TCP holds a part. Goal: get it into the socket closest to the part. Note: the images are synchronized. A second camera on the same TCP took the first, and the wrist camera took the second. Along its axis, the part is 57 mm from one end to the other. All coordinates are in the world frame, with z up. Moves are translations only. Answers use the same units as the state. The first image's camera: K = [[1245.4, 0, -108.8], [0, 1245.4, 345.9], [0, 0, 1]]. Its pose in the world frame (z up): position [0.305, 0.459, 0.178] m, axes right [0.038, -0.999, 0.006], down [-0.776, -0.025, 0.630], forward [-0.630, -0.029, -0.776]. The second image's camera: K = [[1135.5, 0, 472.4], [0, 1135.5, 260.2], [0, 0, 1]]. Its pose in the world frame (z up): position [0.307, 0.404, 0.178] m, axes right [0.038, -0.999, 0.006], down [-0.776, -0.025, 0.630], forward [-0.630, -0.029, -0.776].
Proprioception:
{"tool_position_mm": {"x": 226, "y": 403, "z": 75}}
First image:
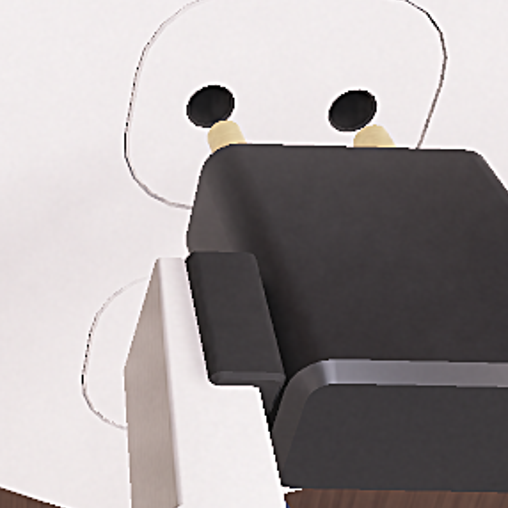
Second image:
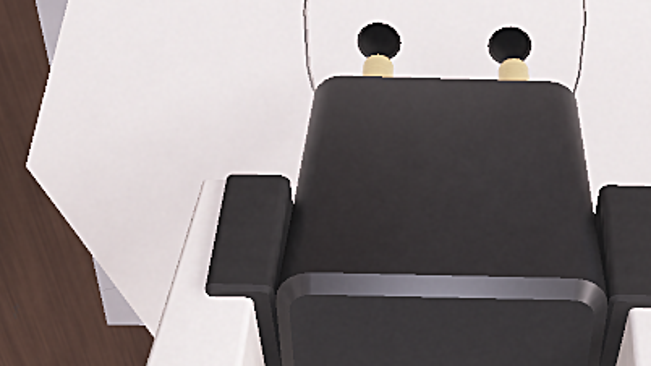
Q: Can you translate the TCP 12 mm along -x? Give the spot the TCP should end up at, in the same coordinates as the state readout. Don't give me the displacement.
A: {"x": 214, "y": 403, "z": 75}
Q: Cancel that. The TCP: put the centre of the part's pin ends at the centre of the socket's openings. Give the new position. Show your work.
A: Now at {"x": 226, "y": 403, "z": 75}
Move by {"x": 0, "y": 0, "z": -7}
x: 226 + 0 = 226
y: 403 + 0 = 403
z: 75 - 7 = 68
Answer: {"x": 226, "y": 403, "z": 68}
